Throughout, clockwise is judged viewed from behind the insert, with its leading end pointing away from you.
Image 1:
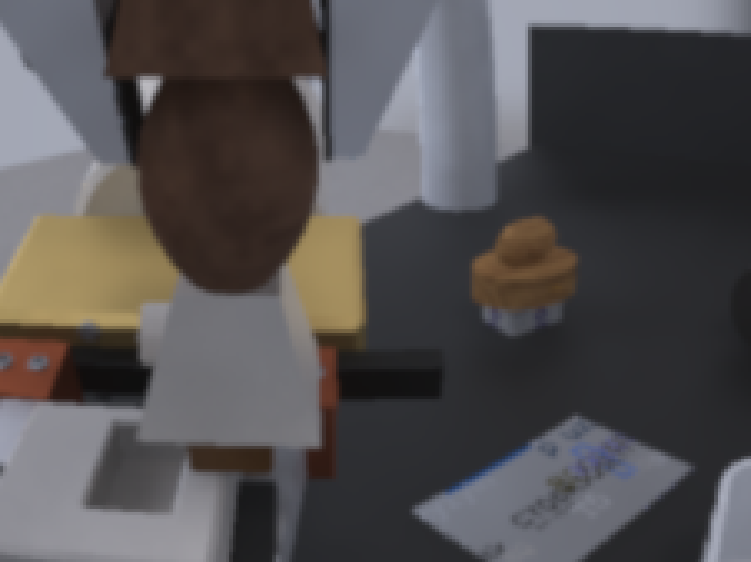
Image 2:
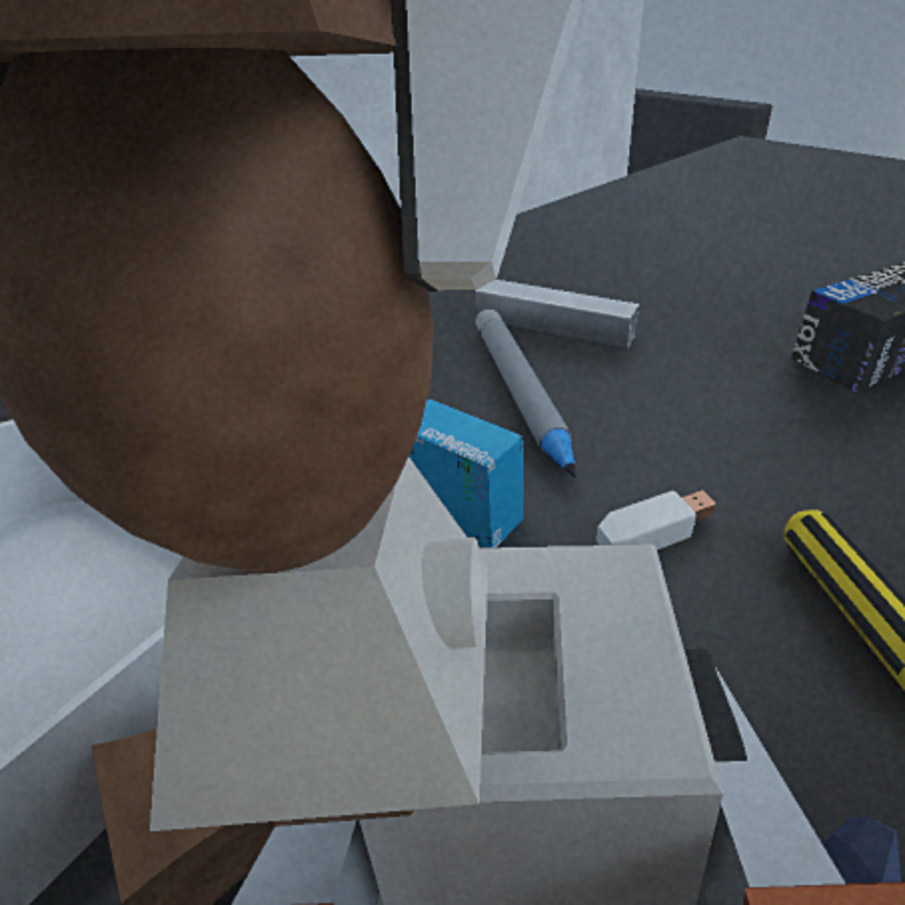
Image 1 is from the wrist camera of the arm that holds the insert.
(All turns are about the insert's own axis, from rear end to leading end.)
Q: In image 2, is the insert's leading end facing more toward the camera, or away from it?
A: Away

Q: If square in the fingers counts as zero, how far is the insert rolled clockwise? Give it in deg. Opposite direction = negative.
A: 0
